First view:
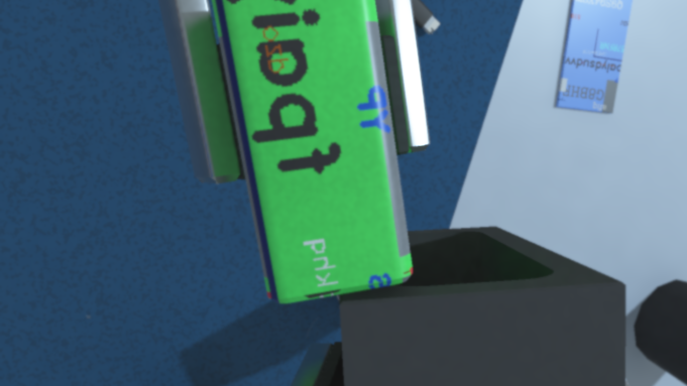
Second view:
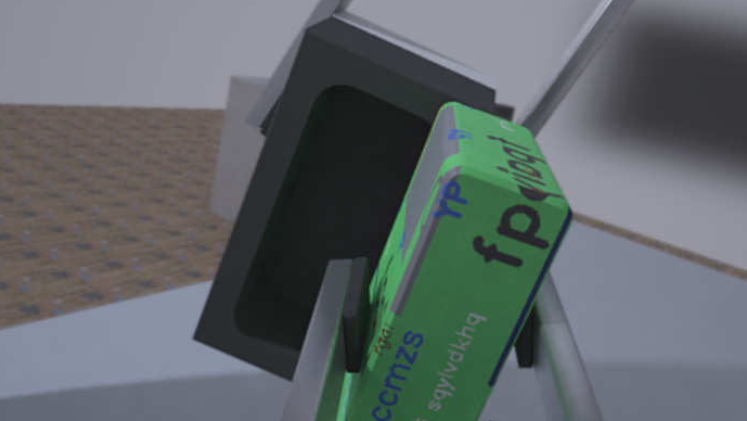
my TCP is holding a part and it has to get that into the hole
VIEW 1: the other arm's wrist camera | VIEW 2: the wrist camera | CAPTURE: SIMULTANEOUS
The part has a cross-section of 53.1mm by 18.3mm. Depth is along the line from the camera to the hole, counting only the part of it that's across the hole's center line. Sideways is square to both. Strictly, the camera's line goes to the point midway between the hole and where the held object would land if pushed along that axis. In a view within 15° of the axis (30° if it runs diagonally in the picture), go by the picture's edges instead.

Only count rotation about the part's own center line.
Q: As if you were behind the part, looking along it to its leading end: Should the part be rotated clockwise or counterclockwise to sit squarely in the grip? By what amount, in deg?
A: counterclockwise, 22.2°
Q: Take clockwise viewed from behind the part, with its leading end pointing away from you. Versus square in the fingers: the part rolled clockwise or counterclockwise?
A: clockwise
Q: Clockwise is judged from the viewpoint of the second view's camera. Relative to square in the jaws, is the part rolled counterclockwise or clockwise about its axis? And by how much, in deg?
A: clockwise, 22.2°
